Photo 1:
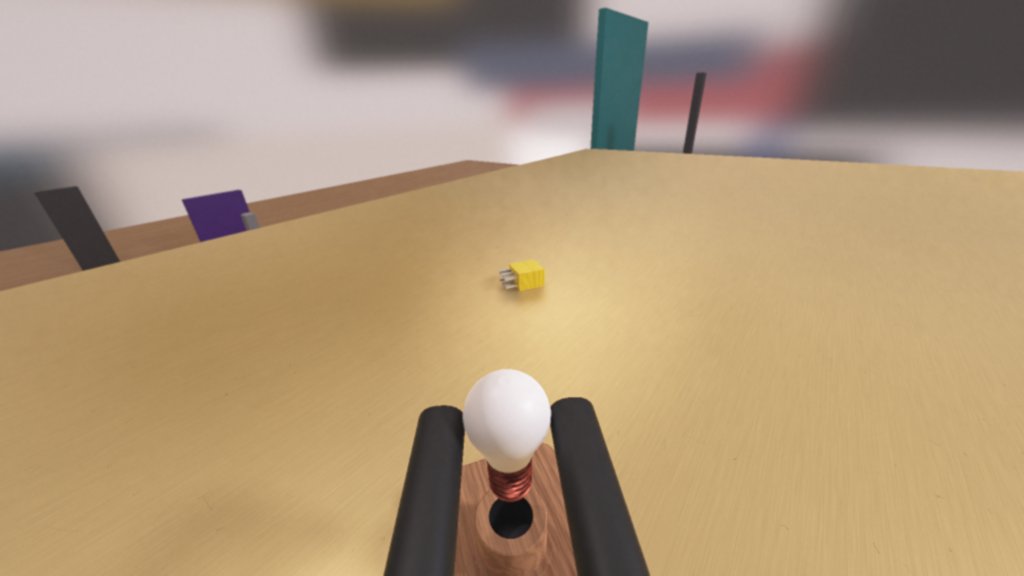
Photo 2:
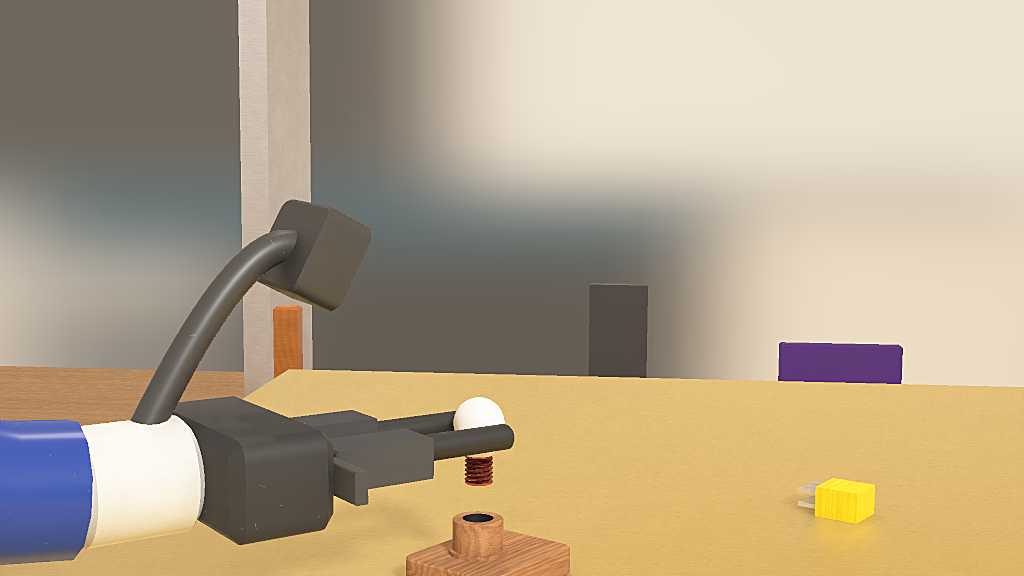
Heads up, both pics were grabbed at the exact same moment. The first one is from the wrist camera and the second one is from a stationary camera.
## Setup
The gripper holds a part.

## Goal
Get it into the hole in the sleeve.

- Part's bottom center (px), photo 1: (510, 481)
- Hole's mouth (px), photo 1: (511, 515)
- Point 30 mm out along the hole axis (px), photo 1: (507, 455)
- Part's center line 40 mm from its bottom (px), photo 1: (505, 384)
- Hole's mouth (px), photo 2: (477, 518)
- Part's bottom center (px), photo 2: (478, 482)
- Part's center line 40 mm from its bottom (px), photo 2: (479, 400)
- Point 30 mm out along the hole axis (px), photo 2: (478, 457)
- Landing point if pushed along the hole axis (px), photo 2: (478, 518)
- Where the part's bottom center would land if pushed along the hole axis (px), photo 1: (512, 514)
